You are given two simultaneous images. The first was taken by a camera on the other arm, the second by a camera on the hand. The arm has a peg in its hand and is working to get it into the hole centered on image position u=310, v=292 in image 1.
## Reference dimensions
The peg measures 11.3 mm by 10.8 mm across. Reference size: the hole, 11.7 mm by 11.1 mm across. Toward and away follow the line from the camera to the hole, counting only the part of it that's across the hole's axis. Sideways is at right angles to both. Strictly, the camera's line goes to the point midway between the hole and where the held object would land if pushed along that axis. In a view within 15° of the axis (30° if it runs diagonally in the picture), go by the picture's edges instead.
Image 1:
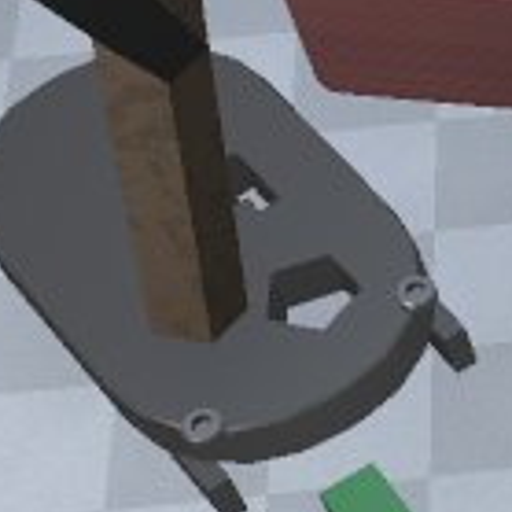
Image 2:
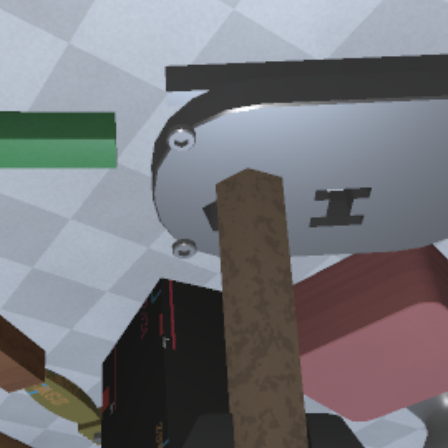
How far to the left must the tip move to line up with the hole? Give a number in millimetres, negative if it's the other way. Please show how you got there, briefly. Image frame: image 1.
Tip at (194, 310), hole at (310, 292)
Gap along the axis ≈ 5.3 mm
Pushed straight in, it lands at (210, 339)
Its miss has a component of 110.8 px to the left
Scale that way ≈ 8.66 px/mm
Offset = 110.8 / 8.66 = 12.8 mm
Final answer: -12.8
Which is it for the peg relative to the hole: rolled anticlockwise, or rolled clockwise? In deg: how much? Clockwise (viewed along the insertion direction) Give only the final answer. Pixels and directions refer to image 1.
7 deg anticlockwise
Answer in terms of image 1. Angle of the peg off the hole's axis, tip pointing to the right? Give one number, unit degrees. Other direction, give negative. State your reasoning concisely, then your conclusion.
Tip at (194, 310)
30 mm back along its center line: (157, 100)
If it were straight, that would be at (95, 125)
The difference has a component of 67.0 px to the right
At about 9.9 px/mm, that's 67.0 / 9.9 = 6.8 mm
Its rear end leans asin(6.8 / 30) = 13° that way, so its tip points to the left
Final answer: -13
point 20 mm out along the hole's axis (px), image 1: (256, 176)
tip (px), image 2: (249, 186)
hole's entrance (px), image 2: (232, 213)
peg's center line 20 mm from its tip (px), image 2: (258, 294)
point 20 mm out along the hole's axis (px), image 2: (242, 299)
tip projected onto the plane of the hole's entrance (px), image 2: (246, 164)
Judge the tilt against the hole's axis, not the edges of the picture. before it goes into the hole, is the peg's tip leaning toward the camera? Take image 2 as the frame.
yes
